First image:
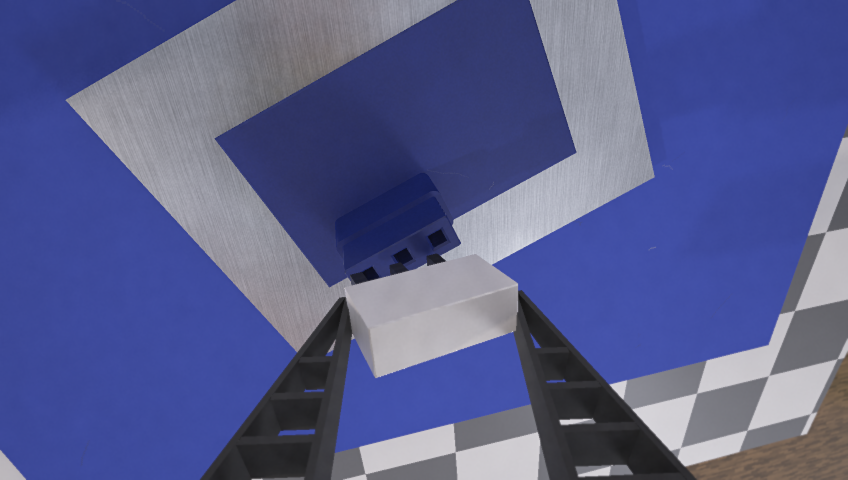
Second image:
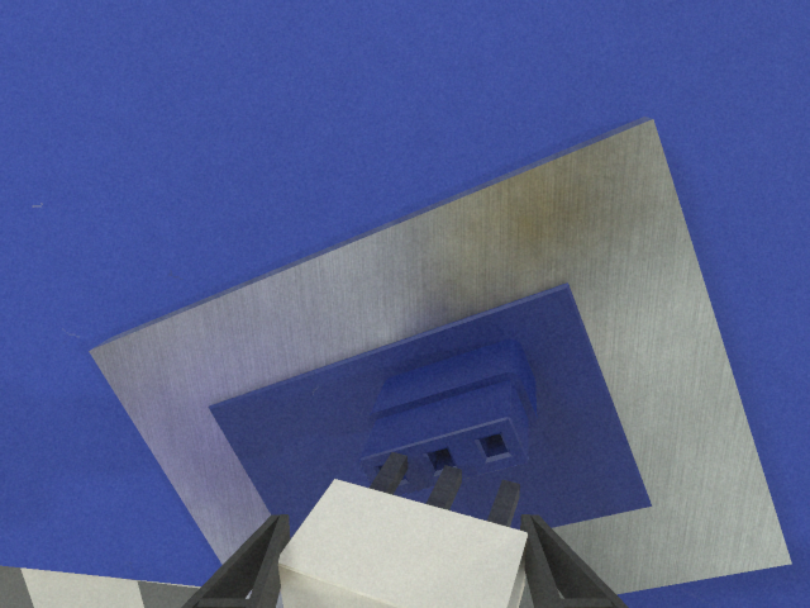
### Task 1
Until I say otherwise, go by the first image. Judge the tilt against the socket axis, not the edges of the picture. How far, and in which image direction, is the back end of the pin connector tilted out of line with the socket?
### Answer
13° to the right

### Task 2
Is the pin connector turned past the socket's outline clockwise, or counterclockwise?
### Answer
clockwise

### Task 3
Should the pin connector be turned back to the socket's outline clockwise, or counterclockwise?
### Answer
counterclockwise

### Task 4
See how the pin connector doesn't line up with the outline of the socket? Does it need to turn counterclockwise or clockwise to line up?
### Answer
counterclockwise

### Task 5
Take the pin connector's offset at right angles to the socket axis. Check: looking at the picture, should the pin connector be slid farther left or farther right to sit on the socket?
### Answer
Farther right

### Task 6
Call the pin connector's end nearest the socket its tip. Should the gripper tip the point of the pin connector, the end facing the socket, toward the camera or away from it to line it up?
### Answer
Toward the camera

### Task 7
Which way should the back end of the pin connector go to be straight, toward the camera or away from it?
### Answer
Away from the camera, by 4°.
